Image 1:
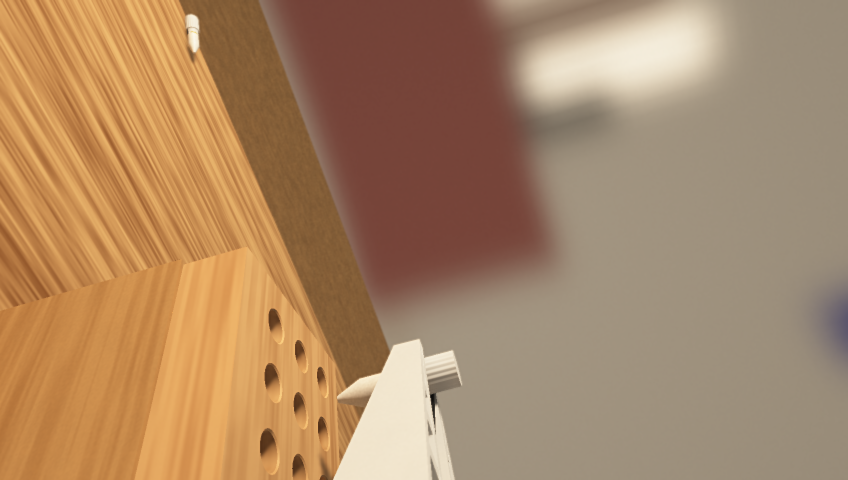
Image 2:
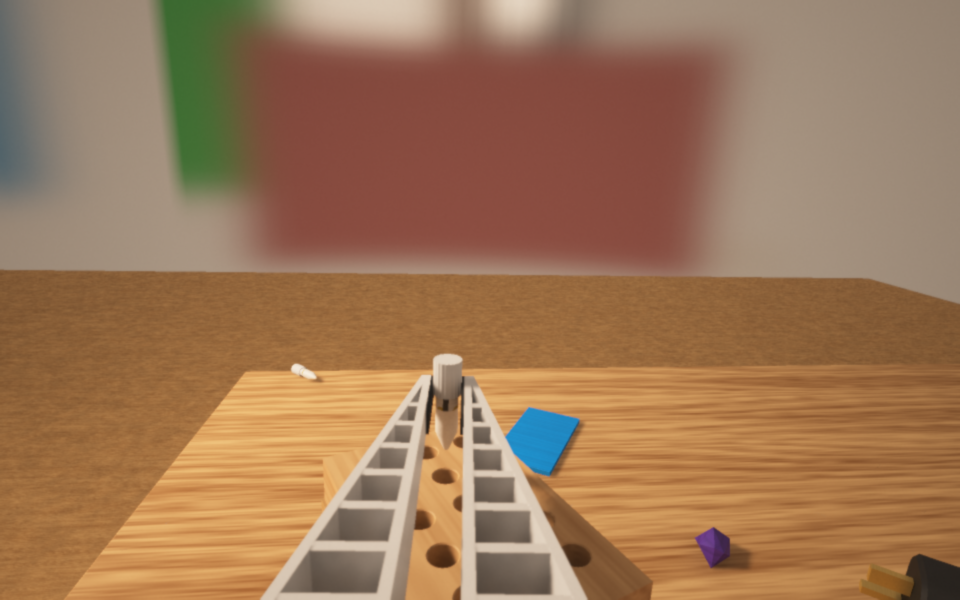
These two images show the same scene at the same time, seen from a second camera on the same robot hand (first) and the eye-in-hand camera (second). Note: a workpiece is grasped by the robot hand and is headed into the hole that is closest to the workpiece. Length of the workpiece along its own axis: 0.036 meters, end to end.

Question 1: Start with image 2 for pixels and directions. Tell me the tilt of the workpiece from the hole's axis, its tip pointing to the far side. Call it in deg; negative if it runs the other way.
0

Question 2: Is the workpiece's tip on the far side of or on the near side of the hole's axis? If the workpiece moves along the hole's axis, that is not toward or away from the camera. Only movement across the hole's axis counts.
far side

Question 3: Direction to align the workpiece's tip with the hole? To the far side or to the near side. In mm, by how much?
1 mm to the near side
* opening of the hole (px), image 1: [301, 410]
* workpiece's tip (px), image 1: [338, 399]
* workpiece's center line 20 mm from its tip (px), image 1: [404, 381]
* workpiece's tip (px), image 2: [446, 448]
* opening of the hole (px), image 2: [445, 475]
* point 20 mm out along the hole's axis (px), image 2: [446, 428]
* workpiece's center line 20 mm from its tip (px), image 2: [447, 399]
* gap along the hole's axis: 11 mm
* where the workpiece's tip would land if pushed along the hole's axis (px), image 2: [445, 474]
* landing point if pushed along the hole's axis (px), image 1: [301, 409]
